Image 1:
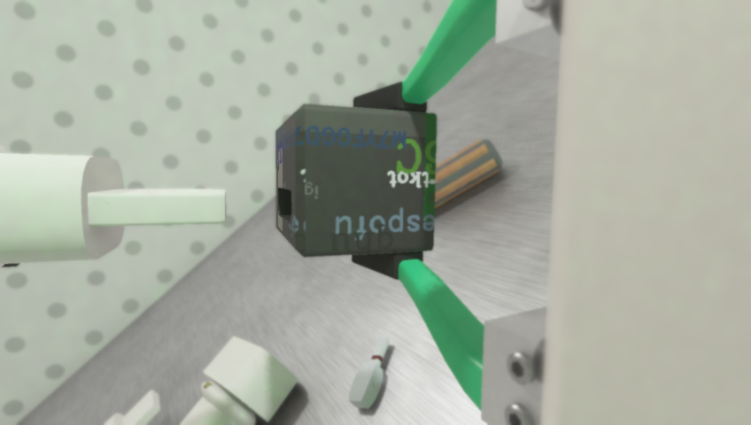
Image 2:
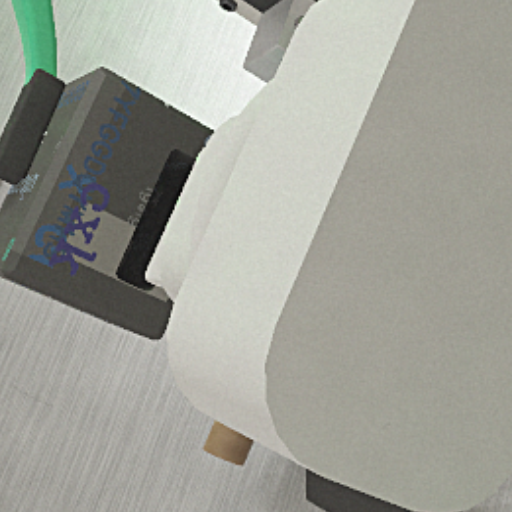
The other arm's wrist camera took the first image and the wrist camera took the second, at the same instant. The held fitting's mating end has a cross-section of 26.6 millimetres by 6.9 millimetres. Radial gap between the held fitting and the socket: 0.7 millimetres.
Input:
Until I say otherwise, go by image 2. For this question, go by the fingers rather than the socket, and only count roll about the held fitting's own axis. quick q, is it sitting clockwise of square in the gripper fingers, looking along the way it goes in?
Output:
yes
